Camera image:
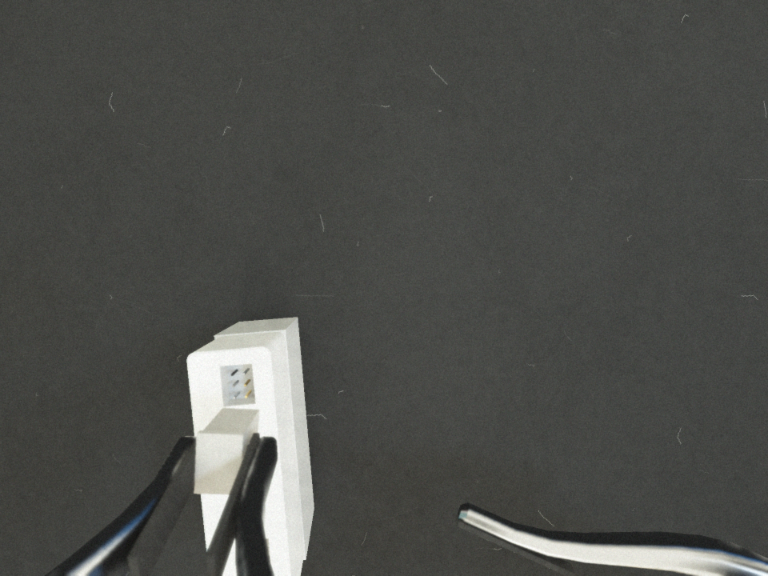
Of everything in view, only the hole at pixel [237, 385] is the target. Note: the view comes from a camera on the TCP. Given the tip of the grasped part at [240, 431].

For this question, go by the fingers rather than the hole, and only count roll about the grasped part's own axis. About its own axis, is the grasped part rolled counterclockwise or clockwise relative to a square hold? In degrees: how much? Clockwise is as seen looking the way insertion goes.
clockwise, 3.5°
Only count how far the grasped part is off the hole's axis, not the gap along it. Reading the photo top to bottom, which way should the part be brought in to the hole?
Toward the top
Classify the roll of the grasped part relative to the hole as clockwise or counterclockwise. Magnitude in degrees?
clockwise, 8.1°
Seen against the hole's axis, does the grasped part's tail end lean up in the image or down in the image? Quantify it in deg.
0.0°
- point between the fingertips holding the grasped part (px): [230, 445]
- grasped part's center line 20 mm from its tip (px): [221, 459]
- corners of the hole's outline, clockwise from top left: [219, 366], [252, 363], [255, 403], [223, 406]
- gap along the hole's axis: 26.7 mm
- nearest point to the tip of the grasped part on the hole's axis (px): [215, 409]
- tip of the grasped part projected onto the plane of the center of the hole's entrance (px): [258, 403]
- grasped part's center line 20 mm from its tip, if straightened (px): [221, 459]
